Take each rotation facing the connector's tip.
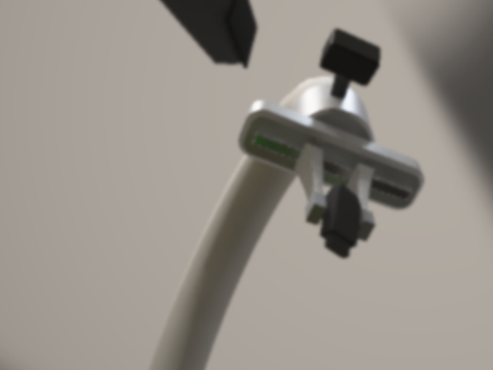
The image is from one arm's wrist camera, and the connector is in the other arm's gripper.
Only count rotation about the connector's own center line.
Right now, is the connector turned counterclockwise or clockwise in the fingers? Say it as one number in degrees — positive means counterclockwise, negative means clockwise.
-25.9
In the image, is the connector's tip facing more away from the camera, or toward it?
Toward
